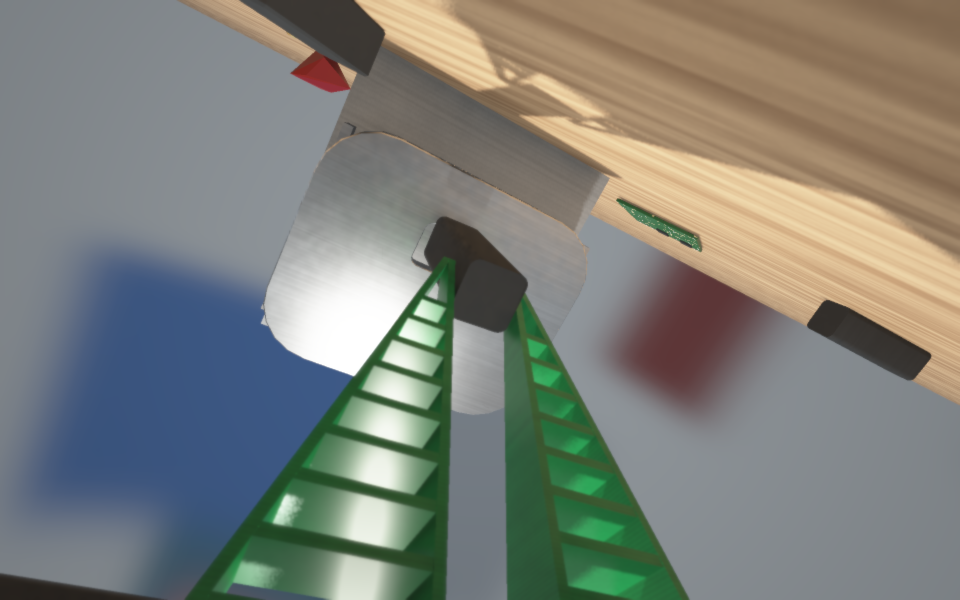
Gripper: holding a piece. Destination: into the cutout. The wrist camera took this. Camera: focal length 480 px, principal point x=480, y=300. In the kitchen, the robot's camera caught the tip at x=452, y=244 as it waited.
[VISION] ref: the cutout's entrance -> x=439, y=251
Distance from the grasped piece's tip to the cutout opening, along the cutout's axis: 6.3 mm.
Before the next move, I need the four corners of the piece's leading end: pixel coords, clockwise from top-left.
x=439, y=213, x=482, y=231, x=463, y=273, x=421, y=257
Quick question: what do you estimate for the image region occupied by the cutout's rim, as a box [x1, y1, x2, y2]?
[409, 220, 470, 280]
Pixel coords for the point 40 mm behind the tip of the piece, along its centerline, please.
x=483, y=288
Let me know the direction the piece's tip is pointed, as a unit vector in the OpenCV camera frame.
[-0.23, -0.35, 0.91]
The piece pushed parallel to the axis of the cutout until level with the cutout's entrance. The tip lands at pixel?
x=449, y=239
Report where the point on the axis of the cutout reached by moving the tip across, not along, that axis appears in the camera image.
x=442, y=256
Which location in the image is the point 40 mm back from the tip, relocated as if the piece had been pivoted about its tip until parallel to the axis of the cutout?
x=473, y=285
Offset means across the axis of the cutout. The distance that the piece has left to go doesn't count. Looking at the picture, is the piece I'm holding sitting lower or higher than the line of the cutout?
higher
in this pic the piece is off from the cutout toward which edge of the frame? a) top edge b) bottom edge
a
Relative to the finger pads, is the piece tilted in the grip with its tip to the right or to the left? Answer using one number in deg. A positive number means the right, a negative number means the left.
-4.4
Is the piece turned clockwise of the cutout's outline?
No.
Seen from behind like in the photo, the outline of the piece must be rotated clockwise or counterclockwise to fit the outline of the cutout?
clockwise
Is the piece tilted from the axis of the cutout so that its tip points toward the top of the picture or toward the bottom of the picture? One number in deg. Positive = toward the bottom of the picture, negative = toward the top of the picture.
-1.2
